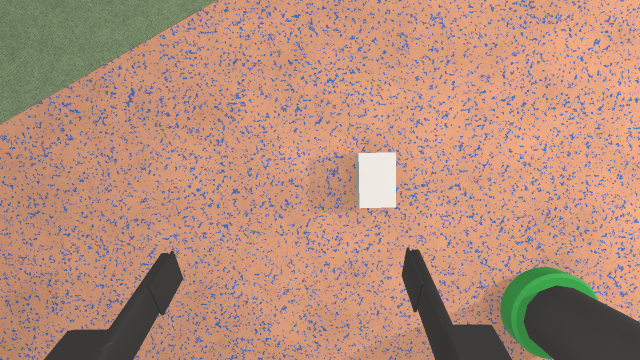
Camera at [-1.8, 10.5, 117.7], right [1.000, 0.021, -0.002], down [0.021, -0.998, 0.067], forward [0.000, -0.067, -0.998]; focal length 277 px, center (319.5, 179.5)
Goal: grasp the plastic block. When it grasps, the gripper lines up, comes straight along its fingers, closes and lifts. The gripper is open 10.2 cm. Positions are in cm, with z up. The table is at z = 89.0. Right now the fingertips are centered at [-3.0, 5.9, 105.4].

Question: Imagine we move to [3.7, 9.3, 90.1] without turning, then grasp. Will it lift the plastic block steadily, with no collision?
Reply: Yes.
